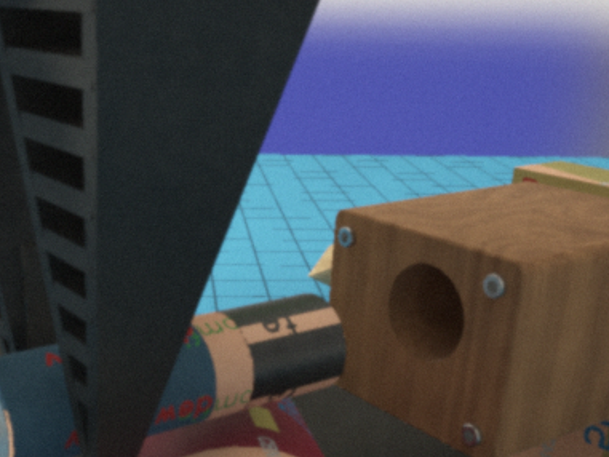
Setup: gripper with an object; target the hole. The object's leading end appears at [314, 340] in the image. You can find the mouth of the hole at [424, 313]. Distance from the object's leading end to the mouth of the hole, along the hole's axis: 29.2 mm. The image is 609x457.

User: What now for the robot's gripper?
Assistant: It's lined up and straight, so guide it straight in.
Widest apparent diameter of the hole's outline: 101 px
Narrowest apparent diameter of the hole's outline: 74 px
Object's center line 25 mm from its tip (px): [204, 366]
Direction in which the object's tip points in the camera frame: [0.84, -0.21, 0.49]
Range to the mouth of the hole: 19.0 cm
